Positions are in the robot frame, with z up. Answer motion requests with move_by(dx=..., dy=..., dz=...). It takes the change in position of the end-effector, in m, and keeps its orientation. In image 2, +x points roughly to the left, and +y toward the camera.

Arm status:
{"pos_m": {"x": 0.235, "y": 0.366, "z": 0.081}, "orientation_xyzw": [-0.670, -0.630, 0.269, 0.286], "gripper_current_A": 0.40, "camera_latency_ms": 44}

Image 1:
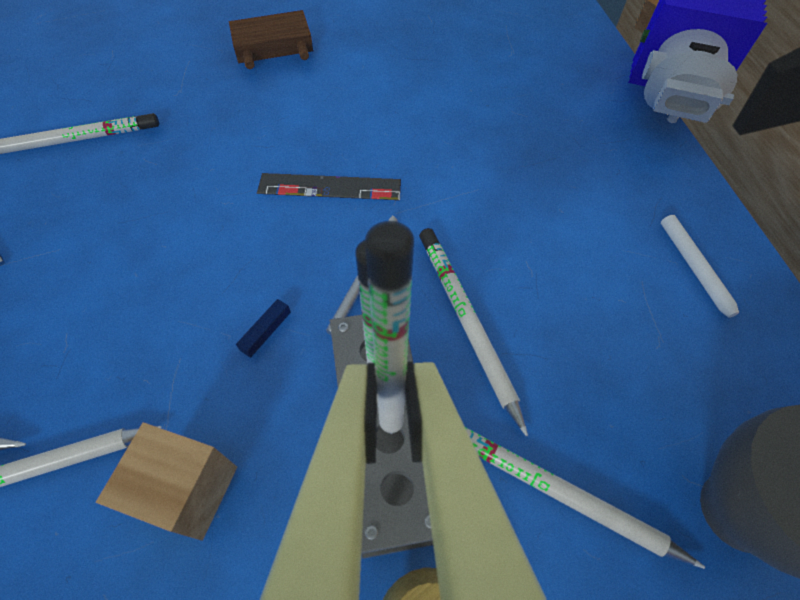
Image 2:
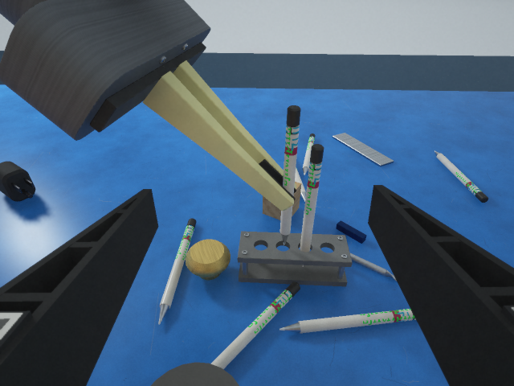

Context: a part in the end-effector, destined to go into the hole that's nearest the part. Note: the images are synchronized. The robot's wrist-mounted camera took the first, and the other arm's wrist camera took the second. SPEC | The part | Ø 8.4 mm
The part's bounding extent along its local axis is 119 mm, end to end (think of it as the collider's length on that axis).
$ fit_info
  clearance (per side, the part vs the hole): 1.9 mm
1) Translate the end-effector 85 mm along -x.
move_by(dx=-0.085, dy=0.000, dz=0.000)
